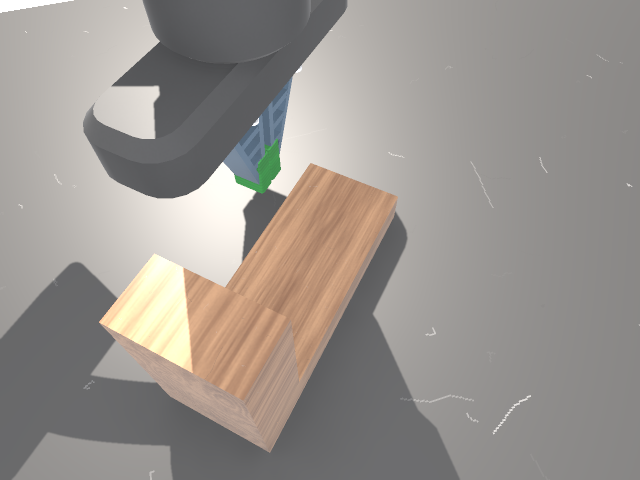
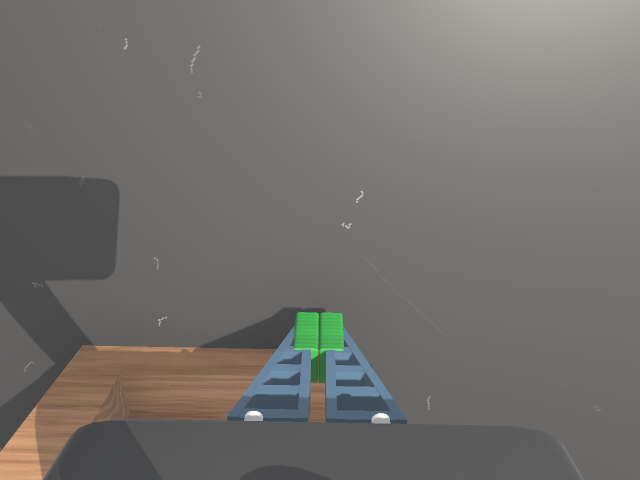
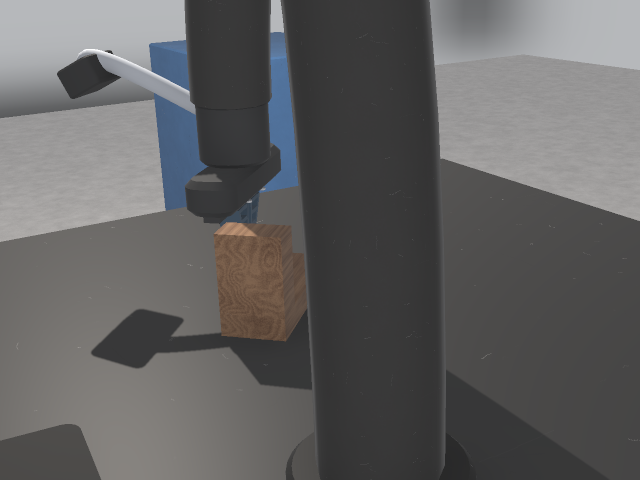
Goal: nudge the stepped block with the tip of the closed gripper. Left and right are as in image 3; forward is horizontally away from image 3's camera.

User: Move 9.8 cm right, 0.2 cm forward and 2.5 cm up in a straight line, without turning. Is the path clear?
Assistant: No
